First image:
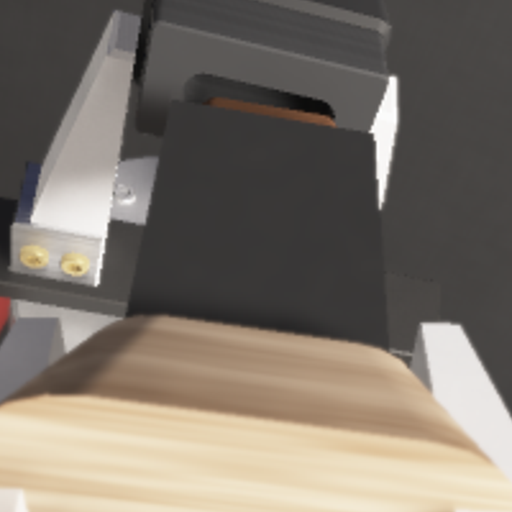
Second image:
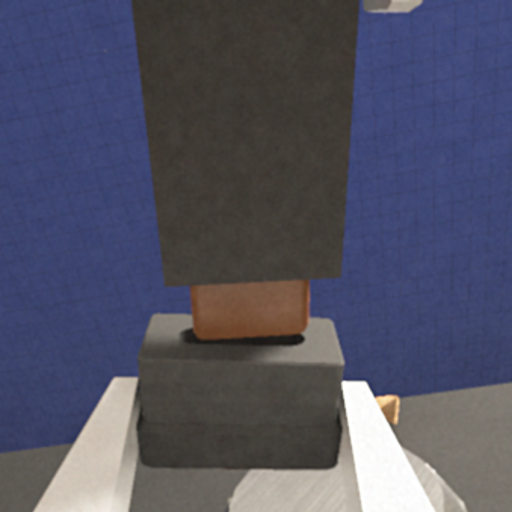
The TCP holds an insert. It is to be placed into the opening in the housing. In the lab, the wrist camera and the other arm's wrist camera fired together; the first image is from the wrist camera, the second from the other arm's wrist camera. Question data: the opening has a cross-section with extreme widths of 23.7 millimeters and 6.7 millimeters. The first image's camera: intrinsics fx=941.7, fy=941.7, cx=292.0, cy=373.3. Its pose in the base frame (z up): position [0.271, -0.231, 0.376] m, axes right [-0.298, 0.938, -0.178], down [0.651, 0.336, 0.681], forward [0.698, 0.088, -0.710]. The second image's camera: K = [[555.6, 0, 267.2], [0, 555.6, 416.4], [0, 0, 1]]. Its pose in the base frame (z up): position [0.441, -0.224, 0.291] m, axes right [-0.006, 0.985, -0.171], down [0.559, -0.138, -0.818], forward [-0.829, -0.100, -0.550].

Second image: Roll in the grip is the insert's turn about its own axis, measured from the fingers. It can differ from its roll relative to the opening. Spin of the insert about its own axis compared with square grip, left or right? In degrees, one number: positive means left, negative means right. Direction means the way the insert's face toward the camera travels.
+7

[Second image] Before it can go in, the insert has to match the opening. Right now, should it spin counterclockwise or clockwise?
clockwise

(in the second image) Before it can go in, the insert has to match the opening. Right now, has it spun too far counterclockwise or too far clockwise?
counterclockwise

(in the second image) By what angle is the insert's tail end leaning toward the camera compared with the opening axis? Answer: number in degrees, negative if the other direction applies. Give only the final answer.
-1

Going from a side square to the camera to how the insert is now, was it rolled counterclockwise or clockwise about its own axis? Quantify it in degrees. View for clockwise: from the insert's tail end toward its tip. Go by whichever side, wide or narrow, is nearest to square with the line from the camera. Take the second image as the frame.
Counterclockwise, 5°

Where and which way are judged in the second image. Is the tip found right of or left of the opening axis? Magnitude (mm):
Right, 1.7 mm

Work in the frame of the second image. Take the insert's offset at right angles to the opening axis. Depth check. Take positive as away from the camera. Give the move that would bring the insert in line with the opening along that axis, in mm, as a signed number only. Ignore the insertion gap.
+0.7

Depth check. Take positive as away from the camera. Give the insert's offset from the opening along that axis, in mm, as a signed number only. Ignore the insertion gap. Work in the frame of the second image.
-0.7

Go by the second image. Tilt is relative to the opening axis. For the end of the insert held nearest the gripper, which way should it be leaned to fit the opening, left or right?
right

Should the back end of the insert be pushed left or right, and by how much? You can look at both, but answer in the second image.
Right, 3°
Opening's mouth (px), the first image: (259, 106)
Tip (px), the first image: (269, 117)
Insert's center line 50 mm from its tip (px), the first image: (251, 350)
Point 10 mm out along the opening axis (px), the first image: (259, 144)
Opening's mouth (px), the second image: (242, 336)
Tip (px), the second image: (251, 331)
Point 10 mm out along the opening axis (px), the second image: (243, 285)
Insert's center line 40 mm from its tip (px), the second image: (244, 77)
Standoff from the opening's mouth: 1.4 mm
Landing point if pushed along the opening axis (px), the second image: (251, 338)
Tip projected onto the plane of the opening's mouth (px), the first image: (269, 112)

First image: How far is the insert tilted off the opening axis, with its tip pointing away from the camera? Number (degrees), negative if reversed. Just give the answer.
+2

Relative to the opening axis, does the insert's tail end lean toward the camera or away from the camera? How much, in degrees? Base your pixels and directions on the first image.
Toward, 2°

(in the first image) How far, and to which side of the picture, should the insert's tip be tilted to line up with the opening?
3° to the left

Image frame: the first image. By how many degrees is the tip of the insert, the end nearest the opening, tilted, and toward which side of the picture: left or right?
3° to the right
